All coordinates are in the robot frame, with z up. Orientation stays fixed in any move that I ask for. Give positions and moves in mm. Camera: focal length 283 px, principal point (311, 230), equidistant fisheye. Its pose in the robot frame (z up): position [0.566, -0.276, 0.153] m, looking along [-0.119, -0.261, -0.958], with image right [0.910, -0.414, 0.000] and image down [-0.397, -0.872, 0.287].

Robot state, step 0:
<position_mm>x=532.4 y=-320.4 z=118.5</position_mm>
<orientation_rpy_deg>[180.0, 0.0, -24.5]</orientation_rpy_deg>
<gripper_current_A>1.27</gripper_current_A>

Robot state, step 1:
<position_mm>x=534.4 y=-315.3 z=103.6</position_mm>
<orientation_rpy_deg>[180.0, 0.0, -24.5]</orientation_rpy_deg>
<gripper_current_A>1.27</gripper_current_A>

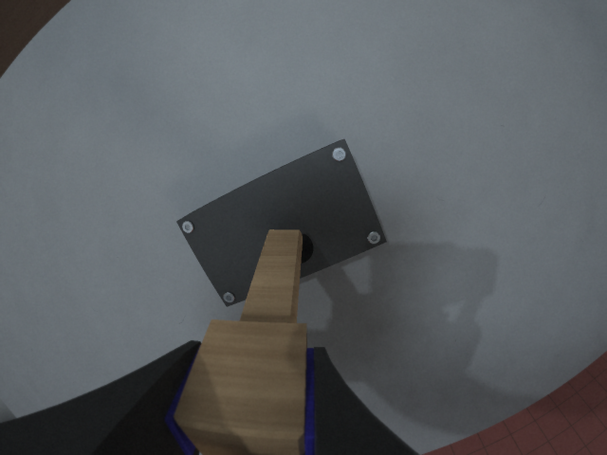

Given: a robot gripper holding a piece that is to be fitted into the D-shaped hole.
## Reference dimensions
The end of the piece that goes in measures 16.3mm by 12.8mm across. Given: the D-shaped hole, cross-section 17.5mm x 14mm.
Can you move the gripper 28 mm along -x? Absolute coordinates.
x=506.4 y=-315.3 z=103.6
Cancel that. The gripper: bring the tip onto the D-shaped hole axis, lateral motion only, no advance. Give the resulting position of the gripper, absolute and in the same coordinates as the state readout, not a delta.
x=534.9 y=-324.9 z=103.6
